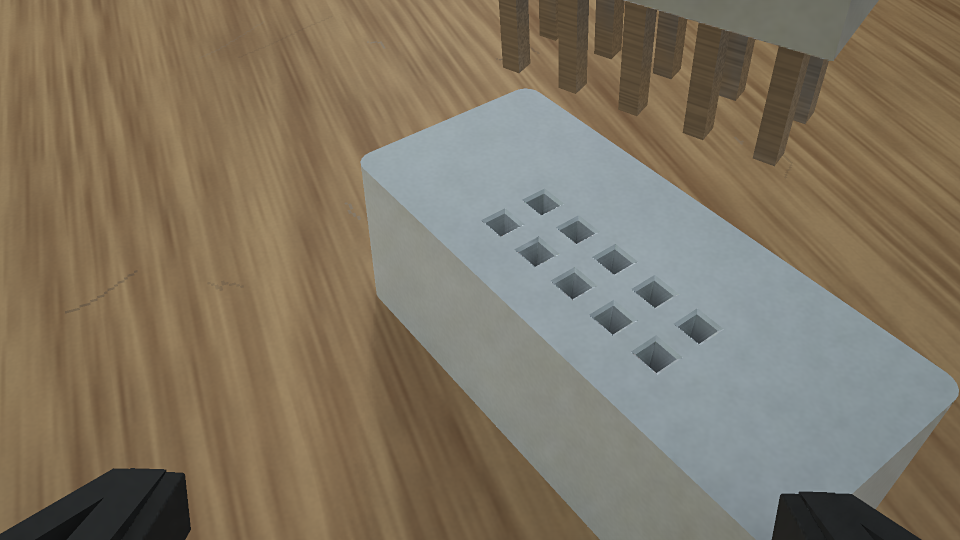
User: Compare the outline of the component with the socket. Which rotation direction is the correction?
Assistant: Clockwise
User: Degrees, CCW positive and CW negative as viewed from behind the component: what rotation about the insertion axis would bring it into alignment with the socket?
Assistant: -16°
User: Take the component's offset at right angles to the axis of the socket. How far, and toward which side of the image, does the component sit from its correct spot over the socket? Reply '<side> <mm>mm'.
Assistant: right 3mm
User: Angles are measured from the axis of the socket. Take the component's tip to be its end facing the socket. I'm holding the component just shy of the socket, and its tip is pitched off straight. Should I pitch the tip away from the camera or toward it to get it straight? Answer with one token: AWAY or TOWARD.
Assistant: TOWARD
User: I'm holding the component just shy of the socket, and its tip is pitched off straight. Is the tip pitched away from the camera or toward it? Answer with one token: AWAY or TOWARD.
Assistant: AWAY
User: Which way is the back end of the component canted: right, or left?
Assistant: It's canted left.
